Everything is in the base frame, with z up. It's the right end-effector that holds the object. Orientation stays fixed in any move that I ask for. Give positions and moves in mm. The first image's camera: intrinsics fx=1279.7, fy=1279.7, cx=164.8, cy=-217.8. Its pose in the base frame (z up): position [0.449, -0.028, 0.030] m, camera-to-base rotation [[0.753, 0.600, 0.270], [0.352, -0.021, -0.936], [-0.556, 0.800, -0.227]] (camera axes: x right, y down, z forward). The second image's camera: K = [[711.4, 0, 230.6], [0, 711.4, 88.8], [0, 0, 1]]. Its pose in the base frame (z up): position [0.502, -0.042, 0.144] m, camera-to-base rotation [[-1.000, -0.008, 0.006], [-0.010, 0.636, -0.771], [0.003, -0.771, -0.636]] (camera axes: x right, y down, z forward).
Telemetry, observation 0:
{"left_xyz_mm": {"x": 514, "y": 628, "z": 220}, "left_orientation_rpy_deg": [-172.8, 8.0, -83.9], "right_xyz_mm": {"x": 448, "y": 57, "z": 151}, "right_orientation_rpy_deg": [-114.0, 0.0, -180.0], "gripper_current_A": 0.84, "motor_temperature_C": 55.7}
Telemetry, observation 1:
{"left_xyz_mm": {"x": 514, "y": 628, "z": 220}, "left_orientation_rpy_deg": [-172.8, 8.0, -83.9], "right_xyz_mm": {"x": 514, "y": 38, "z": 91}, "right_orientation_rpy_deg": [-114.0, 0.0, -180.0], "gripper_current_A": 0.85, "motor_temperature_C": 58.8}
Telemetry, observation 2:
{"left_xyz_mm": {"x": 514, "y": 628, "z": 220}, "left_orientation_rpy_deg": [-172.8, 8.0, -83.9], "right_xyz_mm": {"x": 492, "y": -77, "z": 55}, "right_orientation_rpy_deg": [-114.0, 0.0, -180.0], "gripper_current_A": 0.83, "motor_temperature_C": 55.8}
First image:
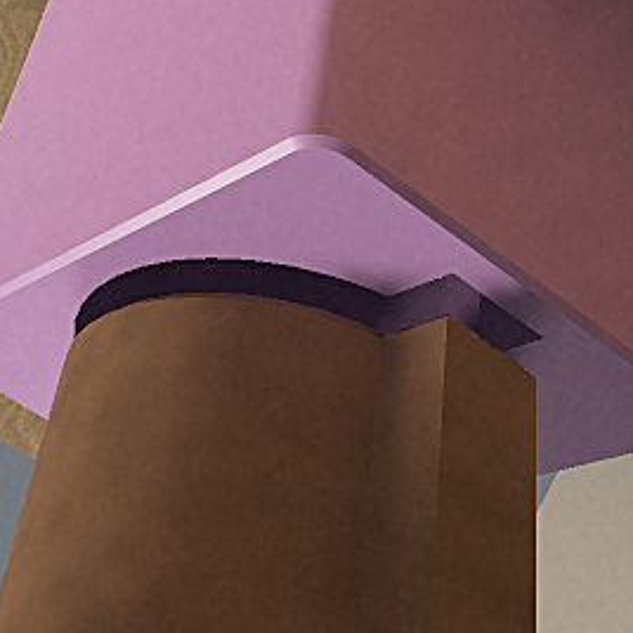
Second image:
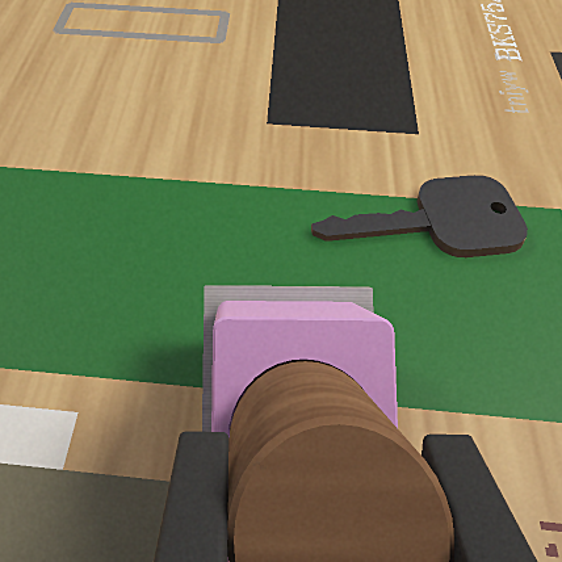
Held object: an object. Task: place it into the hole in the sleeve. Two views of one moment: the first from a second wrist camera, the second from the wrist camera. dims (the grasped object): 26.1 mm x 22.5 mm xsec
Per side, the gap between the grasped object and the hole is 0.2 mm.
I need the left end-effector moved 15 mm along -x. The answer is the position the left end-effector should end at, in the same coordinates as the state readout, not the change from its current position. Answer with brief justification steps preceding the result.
Now at {"x": 514, "y": 628, "z": 220}
Move by {"x": -15, "y": 0, "z": 0}
x: 514 - 15 = 499
y: 628 + 0 = 628
z: 220 + 0 = 220
So: {"x": 499, "y": 628, "z": 220}
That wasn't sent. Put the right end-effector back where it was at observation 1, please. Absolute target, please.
{"x": 514, "y": 38, "z": 91}
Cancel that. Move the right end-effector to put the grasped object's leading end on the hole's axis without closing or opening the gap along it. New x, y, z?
{"x": 492, "y": -77, "z": 55}
